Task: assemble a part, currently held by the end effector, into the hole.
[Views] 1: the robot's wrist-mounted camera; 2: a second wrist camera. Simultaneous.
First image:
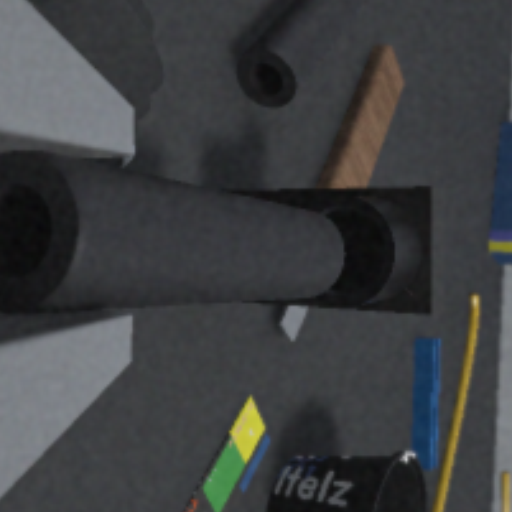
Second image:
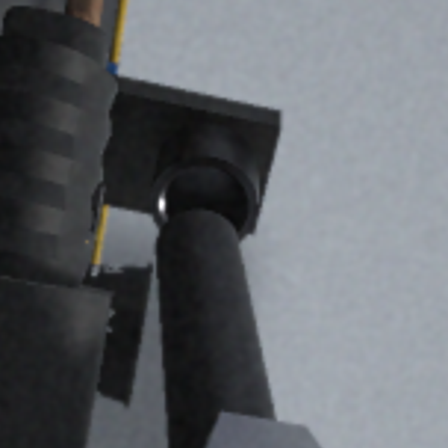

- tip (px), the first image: (302, 253)
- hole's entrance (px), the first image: (342, 251)
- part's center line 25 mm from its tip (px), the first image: (251, 249)
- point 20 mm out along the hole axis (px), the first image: (300, 253)
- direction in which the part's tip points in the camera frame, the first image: [0.40, 0.08, 0.91]
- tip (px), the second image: (197, 247)
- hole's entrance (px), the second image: (204, 206)
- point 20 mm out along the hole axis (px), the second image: (200, 253)
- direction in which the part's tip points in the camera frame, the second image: [-0.12, -0.61, 0.78]
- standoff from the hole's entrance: 18 mm
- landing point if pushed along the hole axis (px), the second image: (201, 206)
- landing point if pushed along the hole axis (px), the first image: (339, 251)
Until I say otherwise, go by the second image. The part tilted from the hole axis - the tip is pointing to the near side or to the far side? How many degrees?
3° to the far side
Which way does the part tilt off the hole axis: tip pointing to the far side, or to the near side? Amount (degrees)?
3° to the far side
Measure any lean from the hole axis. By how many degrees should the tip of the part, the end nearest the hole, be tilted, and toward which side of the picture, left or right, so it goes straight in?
7° to the right
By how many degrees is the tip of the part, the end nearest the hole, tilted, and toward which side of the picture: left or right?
7° to the left
